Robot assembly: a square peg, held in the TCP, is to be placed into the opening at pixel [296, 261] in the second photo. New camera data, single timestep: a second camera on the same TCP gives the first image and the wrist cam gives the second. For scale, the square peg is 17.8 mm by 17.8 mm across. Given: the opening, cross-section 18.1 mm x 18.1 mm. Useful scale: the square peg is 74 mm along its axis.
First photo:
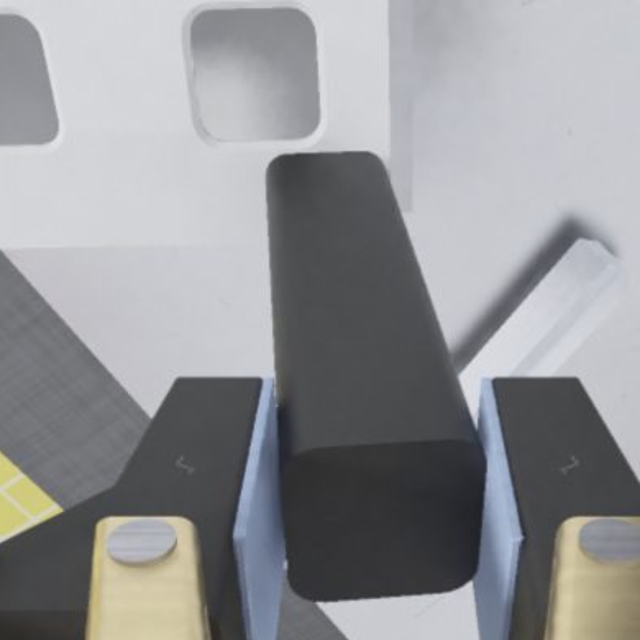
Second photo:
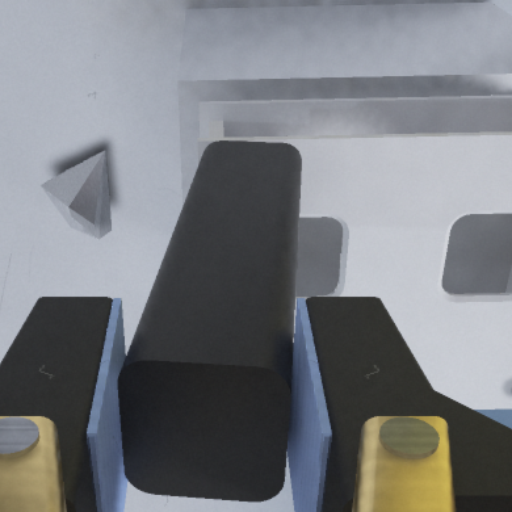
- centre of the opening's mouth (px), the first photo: (255,78)
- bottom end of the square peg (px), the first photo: (327,211)
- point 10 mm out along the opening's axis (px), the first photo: (248,96)
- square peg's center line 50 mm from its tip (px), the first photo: (359,386)
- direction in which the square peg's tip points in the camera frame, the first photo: [-0.11, -0.61, 0.78]
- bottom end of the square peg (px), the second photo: (250,190)
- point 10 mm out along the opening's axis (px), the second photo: (301,285)
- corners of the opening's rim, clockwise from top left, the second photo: (252,220), (345,218), (338,300), (251,301)
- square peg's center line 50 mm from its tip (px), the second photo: (224,325)
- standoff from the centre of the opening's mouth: 6 mm
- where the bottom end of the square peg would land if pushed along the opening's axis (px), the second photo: (249,178)
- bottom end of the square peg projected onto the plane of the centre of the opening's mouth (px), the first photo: (328,197)
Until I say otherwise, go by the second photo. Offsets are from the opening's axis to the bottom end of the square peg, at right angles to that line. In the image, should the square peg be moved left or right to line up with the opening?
Right
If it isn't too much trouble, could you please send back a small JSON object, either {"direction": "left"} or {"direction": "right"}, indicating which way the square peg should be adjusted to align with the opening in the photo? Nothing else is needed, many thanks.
{"direction": "right"}
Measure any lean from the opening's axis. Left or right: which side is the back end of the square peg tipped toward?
Left
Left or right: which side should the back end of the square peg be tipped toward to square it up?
Right
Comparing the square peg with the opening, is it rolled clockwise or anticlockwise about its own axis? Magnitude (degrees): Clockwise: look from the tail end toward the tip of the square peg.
clockwise, 1.2°
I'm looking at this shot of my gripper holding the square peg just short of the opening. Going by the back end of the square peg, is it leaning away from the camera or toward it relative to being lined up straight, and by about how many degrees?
Toward the camera, 3.0°
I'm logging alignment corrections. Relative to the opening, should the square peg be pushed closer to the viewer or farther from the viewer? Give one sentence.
It should be pushed farther from the viewer.
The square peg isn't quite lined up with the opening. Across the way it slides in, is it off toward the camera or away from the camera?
toward
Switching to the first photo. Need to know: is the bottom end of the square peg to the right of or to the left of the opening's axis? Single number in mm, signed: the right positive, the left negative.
15
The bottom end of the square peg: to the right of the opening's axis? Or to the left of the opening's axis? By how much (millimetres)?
right, 15 mm
